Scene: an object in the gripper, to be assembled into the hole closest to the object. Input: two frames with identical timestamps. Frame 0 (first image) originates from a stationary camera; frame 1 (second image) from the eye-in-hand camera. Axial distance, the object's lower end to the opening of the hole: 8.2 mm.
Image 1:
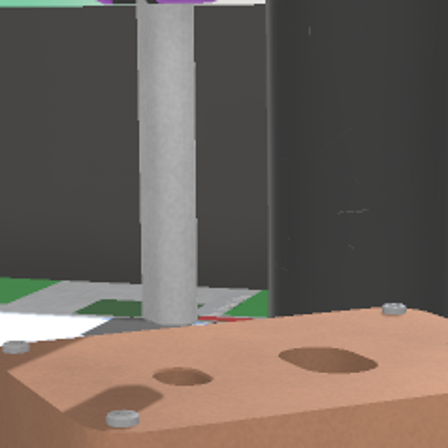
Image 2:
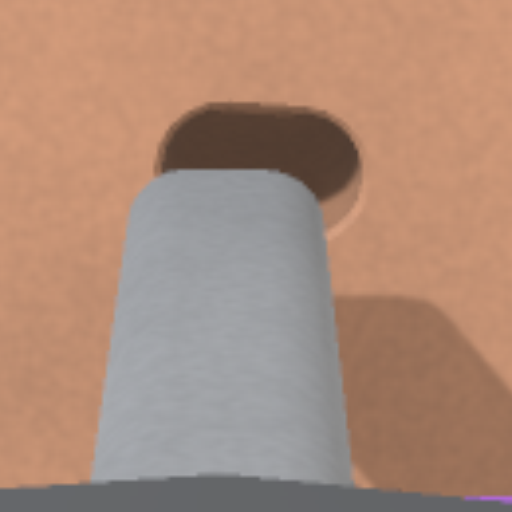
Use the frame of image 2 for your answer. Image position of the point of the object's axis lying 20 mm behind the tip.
[224, 342]
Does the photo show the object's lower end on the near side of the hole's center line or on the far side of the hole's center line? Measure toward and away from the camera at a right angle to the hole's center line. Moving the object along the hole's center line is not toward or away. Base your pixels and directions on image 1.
Far side
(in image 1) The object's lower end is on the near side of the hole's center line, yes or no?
No
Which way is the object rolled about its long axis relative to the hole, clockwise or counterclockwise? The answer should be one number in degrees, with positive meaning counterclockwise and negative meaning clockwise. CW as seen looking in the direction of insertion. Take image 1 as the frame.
+3
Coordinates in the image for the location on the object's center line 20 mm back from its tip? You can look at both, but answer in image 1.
[167, 188]
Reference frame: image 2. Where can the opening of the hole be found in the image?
[262, 174]
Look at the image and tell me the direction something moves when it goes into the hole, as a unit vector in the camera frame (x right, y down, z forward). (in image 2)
[0.01, -0.26, 0.96]
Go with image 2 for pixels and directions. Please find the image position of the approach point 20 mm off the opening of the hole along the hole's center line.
[265, 276]
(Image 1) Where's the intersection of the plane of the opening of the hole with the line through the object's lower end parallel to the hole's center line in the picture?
[170, 374]
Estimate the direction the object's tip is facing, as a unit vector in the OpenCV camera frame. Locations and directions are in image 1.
[0.01, 0.98, 0.17]
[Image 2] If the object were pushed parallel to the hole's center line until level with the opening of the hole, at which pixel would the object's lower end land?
[226, 187]
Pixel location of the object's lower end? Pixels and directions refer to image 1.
[169, 321]
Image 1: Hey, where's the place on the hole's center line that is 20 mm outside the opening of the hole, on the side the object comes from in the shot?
[179, 244]
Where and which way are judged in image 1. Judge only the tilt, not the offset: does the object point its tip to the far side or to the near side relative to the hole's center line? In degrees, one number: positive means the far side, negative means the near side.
0
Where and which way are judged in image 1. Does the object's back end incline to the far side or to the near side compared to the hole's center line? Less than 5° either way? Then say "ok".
ok
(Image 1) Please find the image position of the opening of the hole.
[181, 376]
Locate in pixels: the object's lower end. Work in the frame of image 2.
[226, 226]
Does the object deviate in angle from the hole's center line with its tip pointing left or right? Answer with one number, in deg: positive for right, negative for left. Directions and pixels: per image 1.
0
